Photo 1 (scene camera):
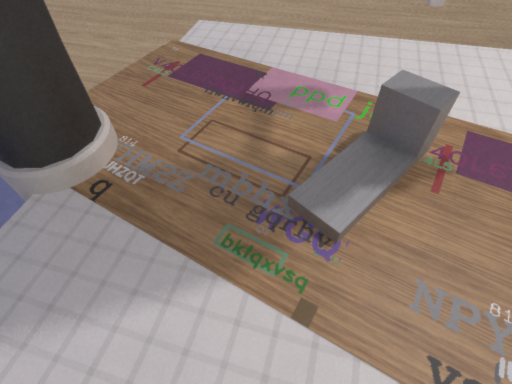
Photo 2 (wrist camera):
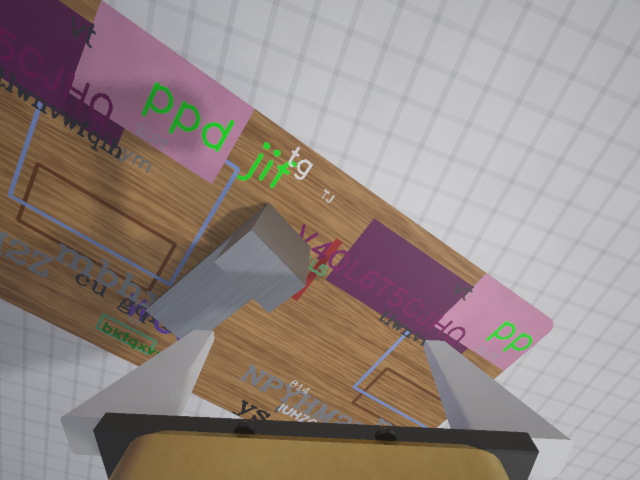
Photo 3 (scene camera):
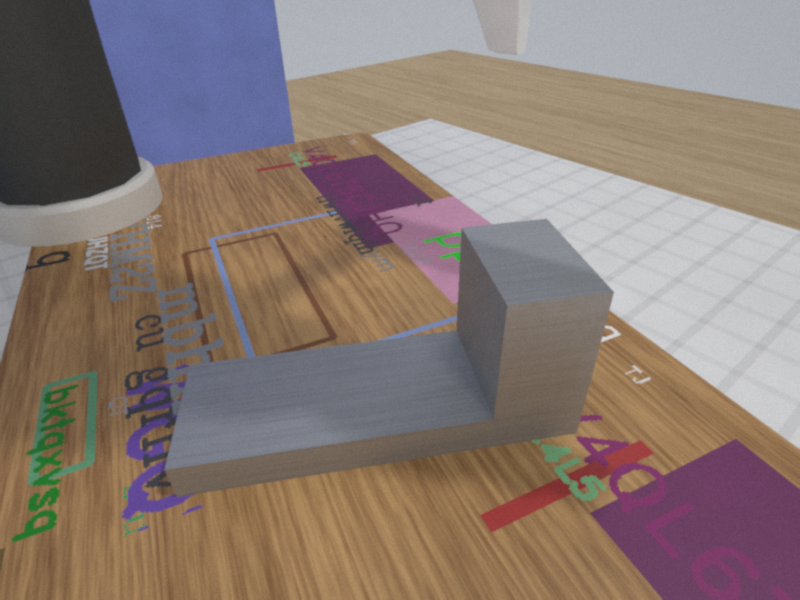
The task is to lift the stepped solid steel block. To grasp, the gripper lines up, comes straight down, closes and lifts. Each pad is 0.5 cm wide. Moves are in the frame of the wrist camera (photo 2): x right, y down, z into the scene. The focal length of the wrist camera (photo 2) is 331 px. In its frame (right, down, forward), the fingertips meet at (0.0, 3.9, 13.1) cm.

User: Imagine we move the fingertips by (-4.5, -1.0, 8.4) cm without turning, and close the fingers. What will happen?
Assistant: A finger catches its edge, and pushes it aside.

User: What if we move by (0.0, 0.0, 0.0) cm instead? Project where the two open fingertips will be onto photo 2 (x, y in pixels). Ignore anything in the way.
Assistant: (214, 334) and (424, 343)

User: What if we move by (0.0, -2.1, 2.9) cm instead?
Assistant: (233, 274) and (405, 281)
